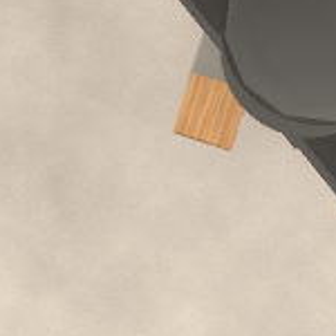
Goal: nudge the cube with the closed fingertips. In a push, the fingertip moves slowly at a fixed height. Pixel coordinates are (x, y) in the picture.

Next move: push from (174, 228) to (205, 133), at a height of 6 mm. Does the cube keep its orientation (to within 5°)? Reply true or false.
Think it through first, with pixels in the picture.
In the picture, it goes mostly up.
The center of mass is at (211, 112).
The push's line passes through the center of mass.
Pushing up, through the center of mass, slides it with almost no turn.
Answer: true
